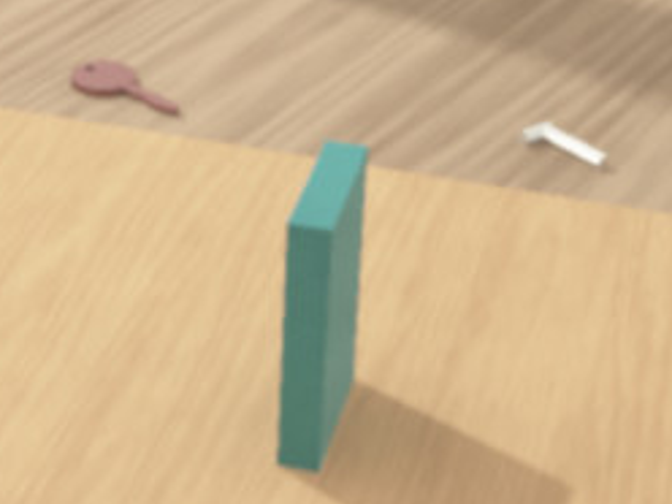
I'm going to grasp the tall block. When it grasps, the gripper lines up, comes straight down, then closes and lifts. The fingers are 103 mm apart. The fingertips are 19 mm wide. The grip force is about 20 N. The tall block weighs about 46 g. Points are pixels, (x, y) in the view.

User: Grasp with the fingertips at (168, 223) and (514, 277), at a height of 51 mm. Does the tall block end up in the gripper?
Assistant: Yes
